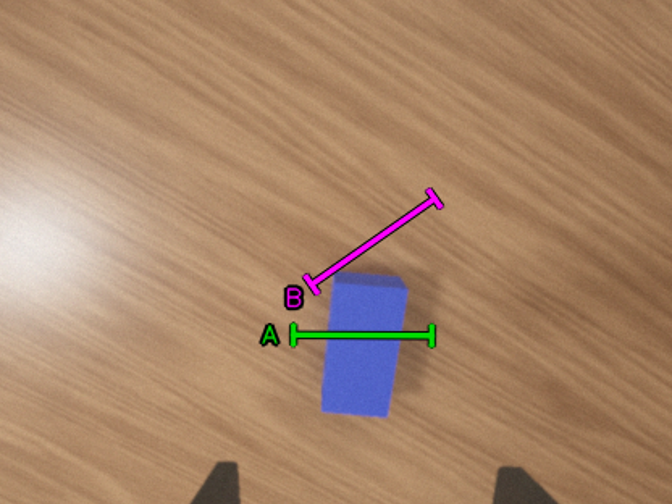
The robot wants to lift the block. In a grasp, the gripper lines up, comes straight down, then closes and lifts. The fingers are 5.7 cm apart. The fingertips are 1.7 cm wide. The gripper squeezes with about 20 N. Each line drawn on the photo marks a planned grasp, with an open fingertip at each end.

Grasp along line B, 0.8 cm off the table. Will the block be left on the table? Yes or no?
Yes
